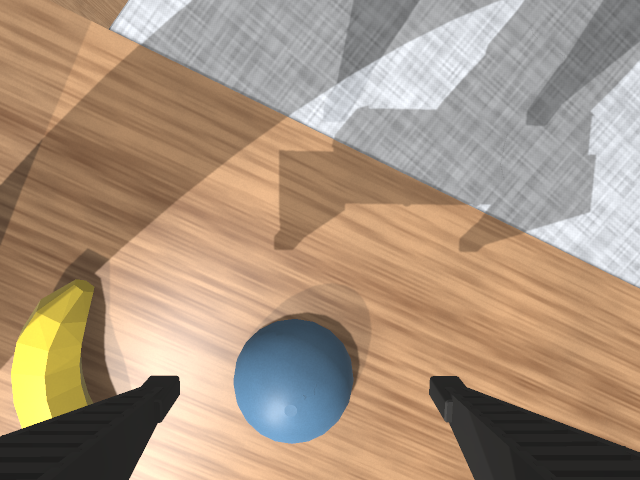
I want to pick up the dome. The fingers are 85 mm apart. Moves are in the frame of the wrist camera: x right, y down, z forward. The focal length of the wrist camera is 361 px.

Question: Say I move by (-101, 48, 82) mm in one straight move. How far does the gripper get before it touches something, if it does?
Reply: About 76 mm

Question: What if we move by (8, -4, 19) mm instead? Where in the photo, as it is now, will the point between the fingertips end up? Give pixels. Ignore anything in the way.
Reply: (328, 357)

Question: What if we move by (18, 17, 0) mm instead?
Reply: (357, 434)
